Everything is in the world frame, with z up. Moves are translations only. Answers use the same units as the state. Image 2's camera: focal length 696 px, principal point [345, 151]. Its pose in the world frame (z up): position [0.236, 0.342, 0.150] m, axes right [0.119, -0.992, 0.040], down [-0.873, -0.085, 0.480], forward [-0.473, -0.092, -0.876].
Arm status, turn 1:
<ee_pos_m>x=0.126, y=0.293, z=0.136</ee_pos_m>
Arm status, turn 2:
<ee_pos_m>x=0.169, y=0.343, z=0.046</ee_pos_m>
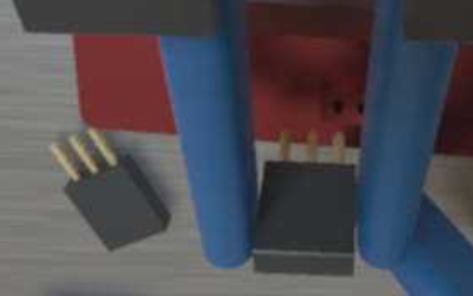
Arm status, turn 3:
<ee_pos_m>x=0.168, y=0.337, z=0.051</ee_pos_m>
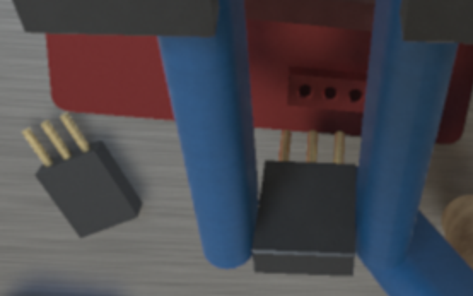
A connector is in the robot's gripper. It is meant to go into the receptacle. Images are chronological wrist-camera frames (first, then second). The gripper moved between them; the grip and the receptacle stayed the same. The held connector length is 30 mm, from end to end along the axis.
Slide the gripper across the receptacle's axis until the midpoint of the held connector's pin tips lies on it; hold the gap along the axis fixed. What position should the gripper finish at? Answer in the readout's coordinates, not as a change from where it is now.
x=0.173, y=0.334, z=0.051
